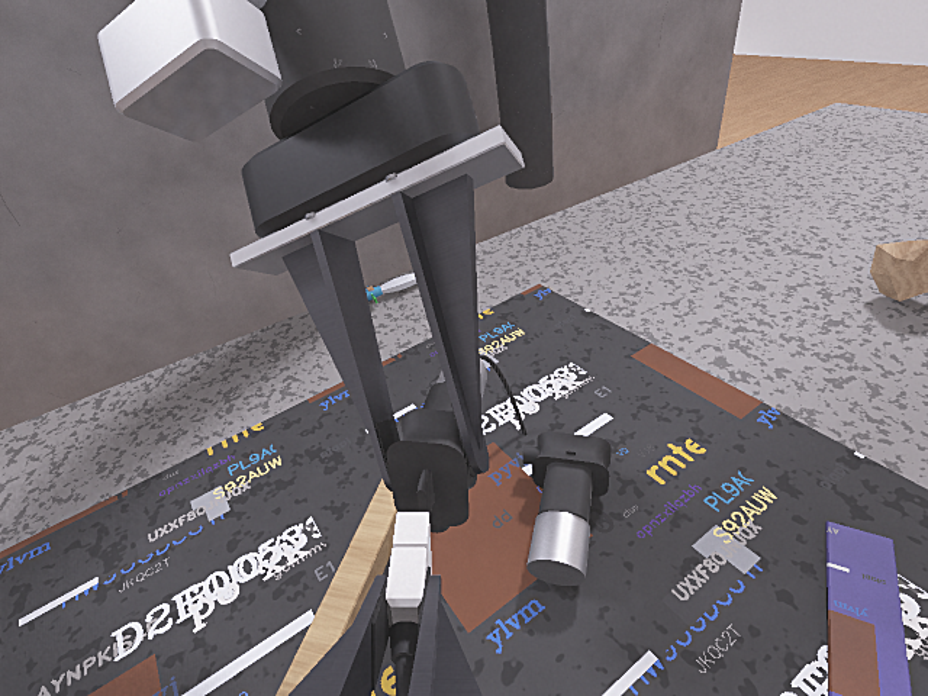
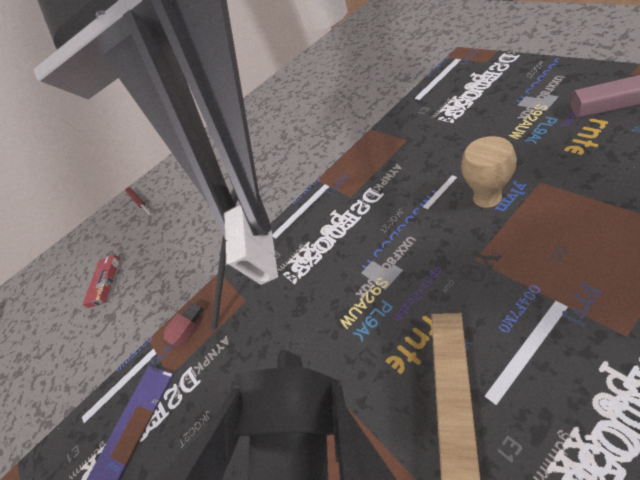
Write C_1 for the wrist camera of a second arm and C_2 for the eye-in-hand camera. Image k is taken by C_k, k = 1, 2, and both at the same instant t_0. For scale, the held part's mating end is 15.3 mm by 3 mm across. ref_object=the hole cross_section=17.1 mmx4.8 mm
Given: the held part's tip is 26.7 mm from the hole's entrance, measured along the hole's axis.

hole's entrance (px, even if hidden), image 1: (415, 538)
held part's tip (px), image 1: (422, 505)
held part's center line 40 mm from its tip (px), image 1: (448, 425)
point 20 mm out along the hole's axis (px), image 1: (420, 480)
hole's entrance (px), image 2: (253, 271)
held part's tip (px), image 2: (290, 353)
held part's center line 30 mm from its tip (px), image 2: (289, 452)
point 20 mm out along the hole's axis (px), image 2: (258, 323)
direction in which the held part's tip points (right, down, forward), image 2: [-0.03, -0.87, 0.50]
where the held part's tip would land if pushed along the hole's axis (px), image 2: (281, 288)
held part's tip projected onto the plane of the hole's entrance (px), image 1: (416, 580)
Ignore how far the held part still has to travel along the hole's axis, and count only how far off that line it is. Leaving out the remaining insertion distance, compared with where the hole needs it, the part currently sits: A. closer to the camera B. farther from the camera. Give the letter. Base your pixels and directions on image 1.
B
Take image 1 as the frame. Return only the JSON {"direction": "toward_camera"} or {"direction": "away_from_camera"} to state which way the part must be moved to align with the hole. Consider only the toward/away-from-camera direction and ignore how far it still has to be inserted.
{"direction": "toward_camera"}
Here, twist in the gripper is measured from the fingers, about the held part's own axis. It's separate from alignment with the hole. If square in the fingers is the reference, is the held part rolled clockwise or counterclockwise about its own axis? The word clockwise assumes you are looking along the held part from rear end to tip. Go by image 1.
counterclockwise
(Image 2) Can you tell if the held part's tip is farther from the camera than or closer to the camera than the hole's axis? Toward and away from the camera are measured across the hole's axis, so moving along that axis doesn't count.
farther
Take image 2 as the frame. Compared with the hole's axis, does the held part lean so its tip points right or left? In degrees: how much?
right, 9°
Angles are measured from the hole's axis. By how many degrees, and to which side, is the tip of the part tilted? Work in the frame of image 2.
9° to the right
